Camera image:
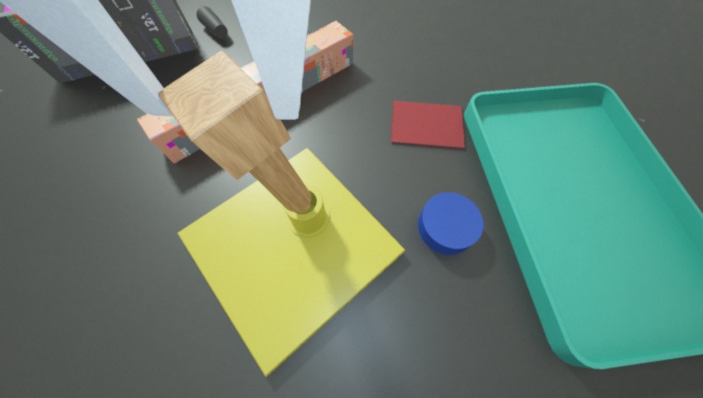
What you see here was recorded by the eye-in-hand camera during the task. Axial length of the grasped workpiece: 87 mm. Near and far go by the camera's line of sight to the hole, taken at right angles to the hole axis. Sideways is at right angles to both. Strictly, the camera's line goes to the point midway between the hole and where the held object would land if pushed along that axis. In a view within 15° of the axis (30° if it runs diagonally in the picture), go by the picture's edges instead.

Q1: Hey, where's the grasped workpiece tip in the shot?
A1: (301, 204)
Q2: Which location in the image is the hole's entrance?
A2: (303, 201)
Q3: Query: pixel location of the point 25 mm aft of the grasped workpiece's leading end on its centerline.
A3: (286, 185)
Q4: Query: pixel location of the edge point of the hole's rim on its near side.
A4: (307, 213)
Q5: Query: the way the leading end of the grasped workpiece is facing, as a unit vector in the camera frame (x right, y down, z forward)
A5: [0.12, 0.39, 0.91]
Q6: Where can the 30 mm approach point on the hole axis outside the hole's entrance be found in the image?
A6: (292, 174)
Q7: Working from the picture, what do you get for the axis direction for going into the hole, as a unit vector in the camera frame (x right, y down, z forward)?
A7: [-0.01, 0.44, 0.90]
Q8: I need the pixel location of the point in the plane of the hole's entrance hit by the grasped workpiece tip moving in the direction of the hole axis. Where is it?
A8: (302, 207)
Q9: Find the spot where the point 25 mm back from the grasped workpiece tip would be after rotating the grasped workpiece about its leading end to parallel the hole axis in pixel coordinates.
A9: (293, 182)
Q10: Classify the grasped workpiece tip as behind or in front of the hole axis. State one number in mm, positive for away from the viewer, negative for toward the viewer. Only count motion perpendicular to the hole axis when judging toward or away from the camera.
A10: -3.3
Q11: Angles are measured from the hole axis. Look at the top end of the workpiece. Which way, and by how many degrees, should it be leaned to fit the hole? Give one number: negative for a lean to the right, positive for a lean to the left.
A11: -8°
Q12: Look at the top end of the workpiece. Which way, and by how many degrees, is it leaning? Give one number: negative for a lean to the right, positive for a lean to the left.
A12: +8°
